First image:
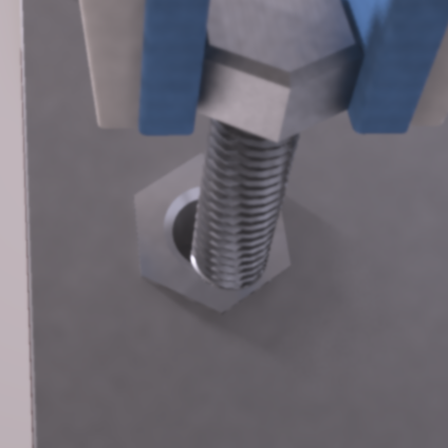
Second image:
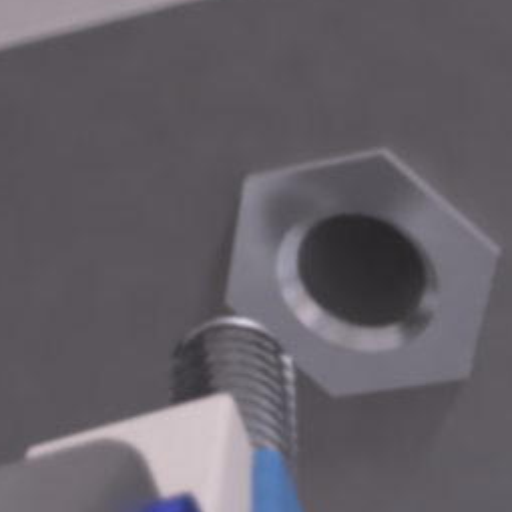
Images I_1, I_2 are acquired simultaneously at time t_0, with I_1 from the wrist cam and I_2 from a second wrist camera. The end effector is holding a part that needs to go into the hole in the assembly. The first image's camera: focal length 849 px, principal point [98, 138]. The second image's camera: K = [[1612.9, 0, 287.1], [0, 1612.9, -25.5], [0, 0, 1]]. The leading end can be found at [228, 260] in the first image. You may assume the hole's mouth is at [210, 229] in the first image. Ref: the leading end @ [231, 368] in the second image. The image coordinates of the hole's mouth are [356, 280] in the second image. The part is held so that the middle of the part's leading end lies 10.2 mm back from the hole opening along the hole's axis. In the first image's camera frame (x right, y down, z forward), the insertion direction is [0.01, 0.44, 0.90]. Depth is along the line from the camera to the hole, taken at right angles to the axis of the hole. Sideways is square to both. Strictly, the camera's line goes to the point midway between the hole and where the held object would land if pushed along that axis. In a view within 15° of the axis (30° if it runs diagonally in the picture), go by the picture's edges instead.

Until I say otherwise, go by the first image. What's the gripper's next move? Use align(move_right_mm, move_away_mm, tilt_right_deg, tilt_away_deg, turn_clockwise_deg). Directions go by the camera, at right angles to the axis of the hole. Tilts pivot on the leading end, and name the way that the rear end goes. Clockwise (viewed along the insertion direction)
align(-3.6, 7.2, 6, -17, 0)
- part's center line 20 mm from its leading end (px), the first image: [248, 157]
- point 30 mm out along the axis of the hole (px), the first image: [240, 139]
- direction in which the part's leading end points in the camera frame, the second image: [-0.01, -0.32, 0.95]
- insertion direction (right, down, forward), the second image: [0.28, -0.38, 0.88]
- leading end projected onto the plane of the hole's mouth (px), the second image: [270, 296]
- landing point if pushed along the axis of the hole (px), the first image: [218, 282]
